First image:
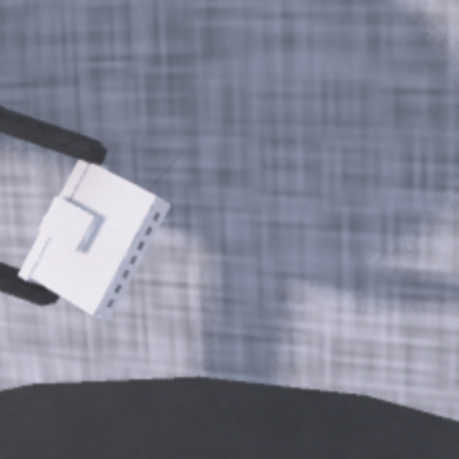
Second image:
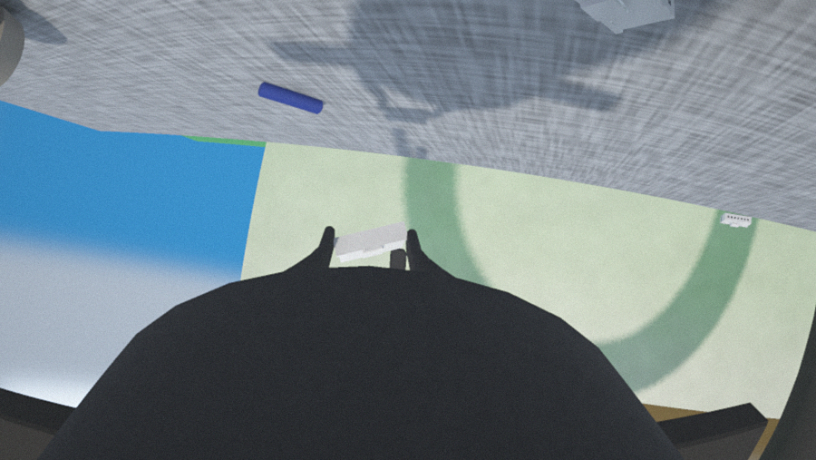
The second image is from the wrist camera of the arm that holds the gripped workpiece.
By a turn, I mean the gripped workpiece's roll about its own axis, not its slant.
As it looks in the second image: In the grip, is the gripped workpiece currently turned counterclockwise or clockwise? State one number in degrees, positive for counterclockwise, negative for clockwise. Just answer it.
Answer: 16
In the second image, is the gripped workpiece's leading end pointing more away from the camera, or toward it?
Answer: away
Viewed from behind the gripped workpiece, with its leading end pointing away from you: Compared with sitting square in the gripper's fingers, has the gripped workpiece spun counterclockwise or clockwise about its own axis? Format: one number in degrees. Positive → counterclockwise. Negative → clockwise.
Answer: 16
